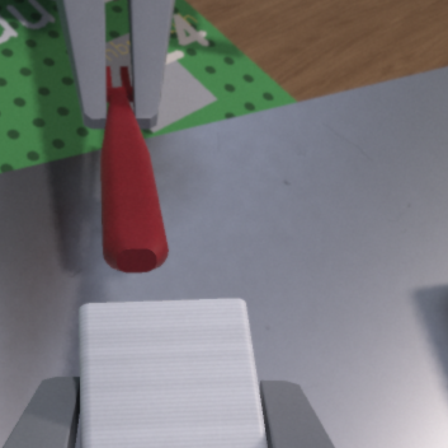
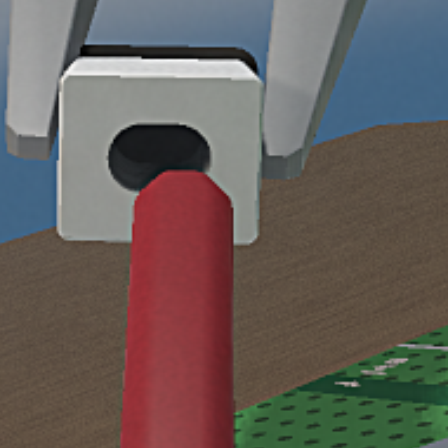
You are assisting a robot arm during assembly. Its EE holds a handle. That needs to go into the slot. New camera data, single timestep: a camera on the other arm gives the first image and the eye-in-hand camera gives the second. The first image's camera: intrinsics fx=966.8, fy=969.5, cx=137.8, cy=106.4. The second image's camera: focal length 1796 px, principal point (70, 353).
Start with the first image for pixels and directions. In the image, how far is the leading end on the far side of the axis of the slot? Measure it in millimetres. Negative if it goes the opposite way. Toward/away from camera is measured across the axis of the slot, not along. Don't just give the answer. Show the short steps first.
Leading end at (136, 260), slot at (159, 335)
Gap along the axis ≈ 14.6 mm
Pushed straight in, it lands at (142, 340)
Its miss has a component of 4.0 px to the far side
Scale that way ≈ 3.29 px/mm
Offset = 4.0 / 3.29 = 1.2 mm
=> 1.2

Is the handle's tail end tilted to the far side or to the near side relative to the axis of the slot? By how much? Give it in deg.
Far side, 33°

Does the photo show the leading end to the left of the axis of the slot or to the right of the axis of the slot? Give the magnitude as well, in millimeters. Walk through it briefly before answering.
Leading end at (136, 260), slot at (159, 335)
Gap along the axis ≈ 14.6 mm
Pushed straight in, it lands at (142, 340)
Its miss has a component of 18.1 px left
Scale that way ≈ 6.51 px/mm
Offset = 18.1 / 6.51 = 2.8 mm
=> Left, 2.8 mm

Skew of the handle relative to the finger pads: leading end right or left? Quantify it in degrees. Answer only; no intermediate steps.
0°

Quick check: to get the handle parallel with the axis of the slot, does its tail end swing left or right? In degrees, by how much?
Right, 1°

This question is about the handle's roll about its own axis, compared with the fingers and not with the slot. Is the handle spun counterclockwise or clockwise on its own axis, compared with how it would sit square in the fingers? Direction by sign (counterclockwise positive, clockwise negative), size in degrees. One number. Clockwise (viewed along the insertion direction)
-1
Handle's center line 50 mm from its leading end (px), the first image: (126, 166)
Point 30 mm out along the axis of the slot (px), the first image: (147, 181)
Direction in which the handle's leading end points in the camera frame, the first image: [0.05, 0.25, -0.97]
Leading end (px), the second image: (183, 185)
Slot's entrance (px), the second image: (159, 159)
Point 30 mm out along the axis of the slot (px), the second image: (161, 188)
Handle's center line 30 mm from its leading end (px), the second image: (179, 373)
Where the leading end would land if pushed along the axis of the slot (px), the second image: (181, 171)
